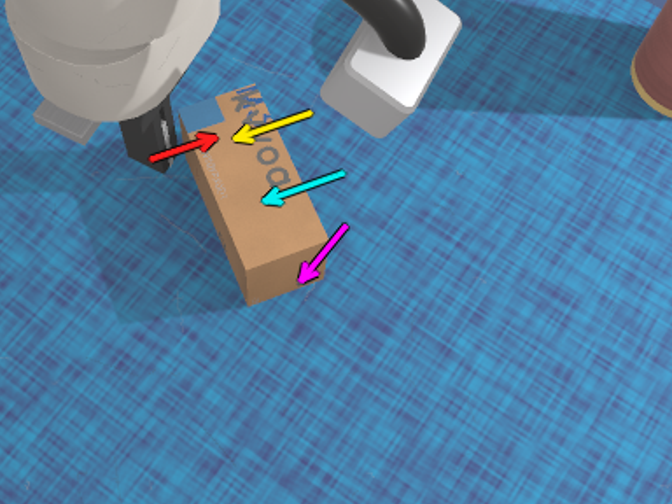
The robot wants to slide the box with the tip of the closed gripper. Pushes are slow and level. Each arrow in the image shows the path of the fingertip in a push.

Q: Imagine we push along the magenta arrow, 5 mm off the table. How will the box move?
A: It slides, and turns clockwise by about 25° (seen from above).
